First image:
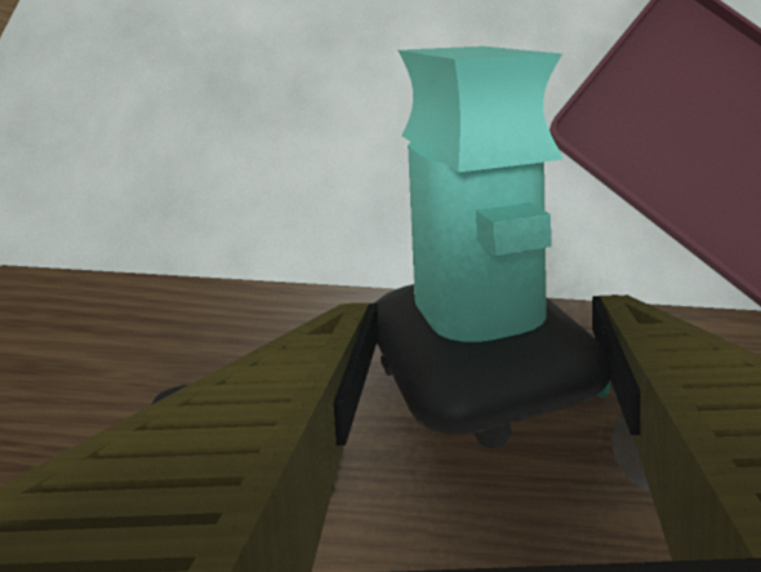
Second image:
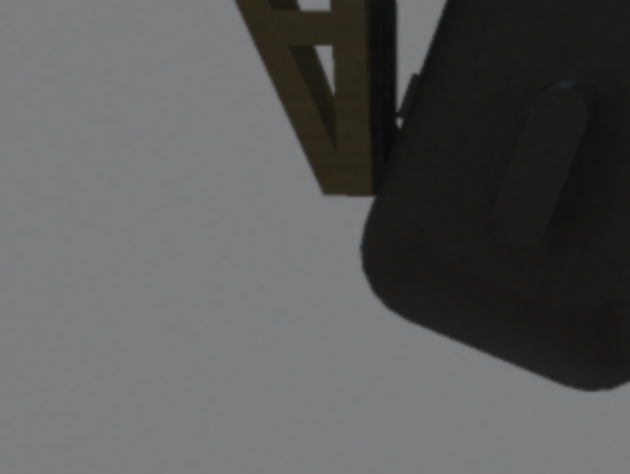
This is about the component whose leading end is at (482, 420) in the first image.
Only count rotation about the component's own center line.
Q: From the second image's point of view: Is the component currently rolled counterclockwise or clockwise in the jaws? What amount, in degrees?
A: 21° clockwise
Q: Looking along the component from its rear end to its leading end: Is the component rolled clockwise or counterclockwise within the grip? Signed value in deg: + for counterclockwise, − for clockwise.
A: 21
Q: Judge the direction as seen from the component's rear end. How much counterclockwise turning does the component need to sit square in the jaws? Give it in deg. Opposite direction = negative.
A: -21
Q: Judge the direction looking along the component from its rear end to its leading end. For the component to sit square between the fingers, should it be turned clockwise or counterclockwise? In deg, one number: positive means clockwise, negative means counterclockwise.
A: 21
